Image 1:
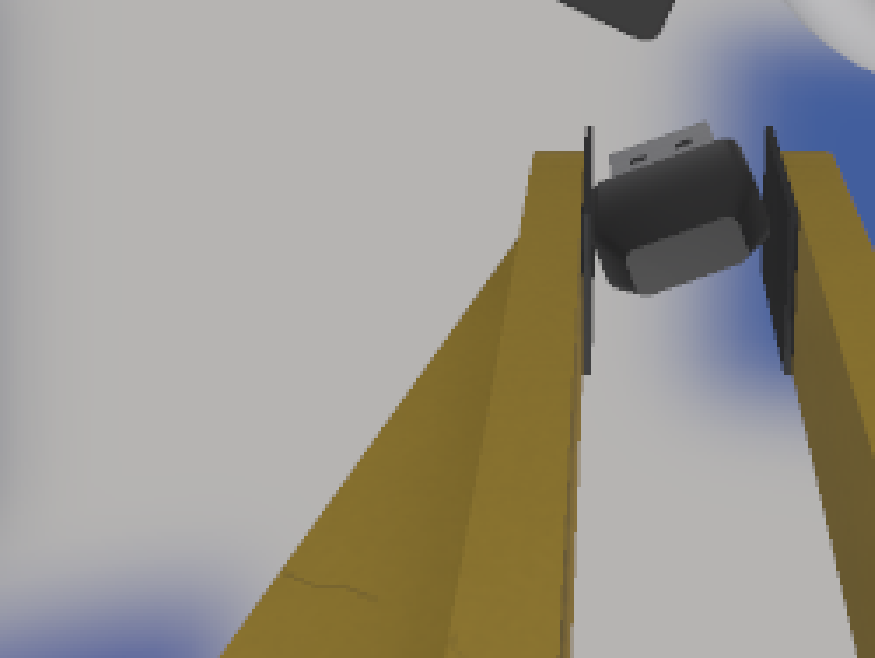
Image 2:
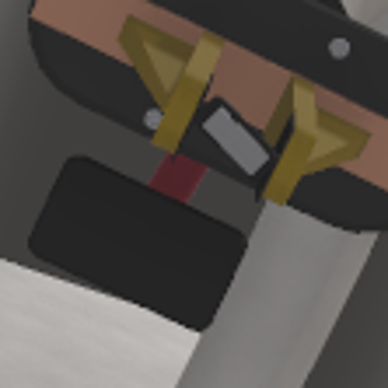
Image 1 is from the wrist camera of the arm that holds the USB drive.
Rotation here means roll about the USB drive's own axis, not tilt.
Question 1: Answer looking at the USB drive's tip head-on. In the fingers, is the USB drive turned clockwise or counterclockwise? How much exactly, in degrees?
20° clockwise

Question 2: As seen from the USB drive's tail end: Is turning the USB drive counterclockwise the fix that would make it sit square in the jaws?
No

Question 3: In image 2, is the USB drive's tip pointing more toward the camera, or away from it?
Toward
